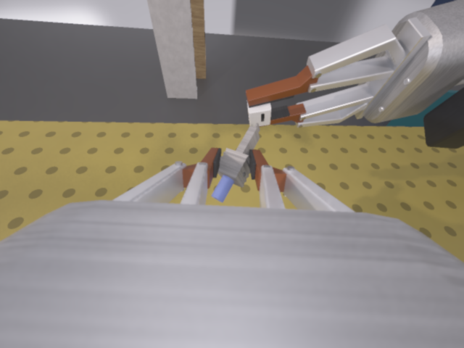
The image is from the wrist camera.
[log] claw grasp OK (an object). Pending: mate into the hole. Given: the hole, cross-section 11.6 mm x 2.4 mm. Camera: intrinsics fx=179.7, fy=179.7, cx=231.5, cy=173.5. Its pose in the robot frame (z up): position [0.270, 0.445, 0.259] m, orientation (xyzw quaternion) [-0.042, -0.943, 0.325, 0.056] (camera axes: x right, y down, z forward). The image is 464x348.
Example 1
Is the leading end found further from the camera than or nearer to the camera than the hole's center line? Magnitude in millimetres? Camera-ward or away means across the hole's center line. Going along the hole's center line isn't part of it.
2.4 mm further
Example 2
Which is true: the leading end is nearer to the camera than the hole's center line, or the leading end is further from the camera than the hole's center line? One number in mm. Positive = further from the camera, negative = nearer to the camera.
2.4
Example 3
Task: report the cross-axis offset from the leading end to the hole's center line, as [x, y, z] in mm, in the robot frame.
[-4.1, 1.3, 3.8]
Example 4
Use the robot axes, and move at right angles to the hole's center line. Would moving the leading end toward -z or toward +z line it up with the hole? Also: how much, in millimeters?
3.8 mm +z
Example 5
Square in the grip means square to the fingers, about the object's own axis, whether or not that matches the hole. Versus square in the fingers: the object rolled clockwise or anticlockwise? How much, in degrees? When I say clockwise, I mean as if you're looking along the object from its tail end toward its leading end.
Can't tell exactly from this view: somewhere between 14° anticlockwise and 47° anticlockwise. A closer look or another angle would help.
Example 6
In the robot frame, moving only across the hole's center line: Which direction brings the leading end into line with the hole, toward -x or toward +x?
-x
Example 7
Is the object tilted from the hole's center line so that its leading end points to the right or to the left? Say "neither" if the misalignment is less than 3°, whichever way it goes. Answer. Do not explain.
right
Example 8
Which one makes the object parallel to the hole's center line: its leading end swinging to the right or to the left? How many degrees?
33° left
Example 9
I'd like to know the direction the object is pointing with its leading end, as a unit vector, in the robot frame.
[-0.54, -0.76, 0.37]
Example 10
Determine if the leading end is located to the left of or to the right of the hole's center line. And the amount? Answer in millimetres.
5.3 mm left
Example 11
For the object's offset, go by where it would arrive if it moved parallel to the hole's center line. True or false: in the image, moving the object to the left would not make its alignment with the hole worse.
False
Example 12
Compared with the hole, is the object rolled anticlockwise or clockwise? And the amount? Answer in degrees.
Can't tell exactly from this view: somewhere between 0° and 34° anticlockwise. I'd look again from closer, or from another side.
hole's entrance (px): (262, 117)
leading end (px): (258, 126)
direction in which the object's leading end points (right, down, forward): [0.48, -0.84, 0.24]
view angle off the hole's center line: 54°
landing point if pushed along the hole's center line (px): (257, 120)
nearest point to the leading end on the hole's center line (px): (263, 123)
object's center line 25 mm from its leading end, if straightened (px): (261, 149)
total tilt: 33°
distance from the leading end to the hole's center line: 5.8 mm
